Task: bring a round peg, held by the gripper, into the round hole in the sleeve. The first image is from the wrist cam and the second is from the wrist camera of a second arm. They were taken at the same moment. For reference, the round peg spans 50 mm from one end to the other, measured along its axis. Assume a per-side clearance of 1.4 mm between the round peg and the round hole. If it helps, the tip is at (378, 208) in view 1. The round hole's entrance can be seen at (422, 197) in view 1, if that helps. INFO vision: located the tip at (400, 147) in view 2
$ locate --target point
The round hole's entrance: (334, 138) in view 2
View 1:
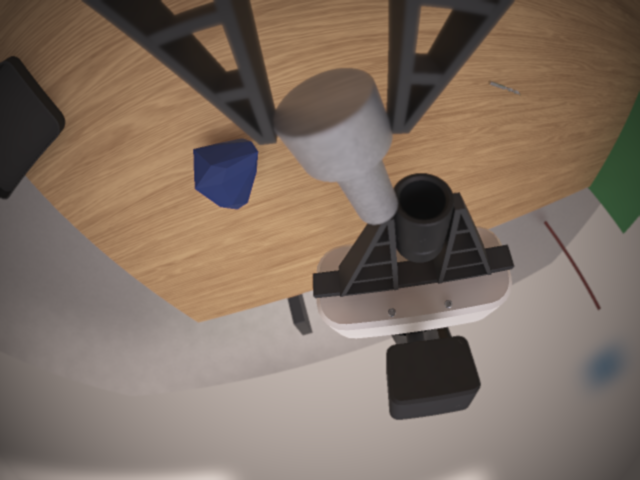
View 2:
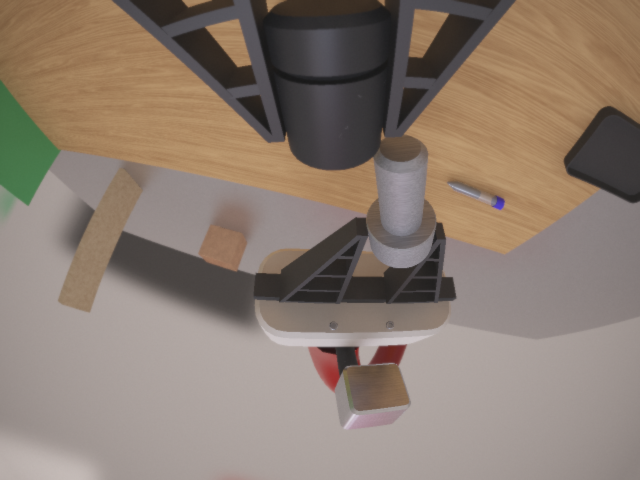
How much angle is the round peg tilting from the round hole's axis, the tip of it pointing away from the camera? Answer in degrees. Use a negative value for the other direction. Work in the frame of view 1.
2
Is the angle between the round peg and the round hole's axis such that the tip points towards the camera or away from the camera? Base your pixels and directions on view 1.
away
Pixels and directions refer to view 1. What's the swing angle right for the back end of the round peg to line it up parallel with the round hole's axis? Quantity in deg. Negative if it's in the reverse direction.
9
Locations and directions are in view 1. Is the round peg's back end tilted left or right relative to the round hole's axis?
left
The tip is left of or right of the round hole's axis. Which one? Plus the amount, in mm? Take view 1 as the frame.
left, 16 mm
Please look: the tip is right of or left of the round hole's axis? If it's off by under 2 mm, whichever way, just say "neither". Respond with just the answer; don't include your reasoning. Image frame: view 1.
left
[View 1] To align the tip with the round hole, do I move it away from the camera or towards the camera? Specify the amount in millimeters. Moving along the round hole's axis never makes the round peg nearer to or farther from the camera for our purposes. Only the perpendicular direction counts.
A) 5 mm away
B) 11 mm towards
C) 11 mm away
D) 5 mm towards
A
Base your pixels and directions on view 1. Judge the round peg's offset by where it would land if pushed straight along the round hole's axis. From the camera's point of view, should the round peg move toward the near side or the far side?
Toward the far side.
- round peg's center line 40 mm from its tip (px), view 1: (336, 127)
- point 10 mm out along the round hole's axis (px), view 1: (423, 179)
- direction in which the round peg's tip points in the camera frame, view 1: [0.42, 0.41, 0.81]
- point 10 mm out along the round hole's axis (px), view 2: (336, 165)
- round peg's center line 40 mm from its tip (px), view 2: (401, 227)
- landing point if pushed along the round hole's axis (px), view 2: (400, 144)
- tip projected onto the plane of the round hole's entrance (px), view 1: (378, 210)
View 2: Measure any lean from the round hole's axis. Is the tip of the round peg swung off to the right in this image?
No.
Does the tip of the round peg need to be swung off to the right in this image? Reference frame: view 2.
Yes.
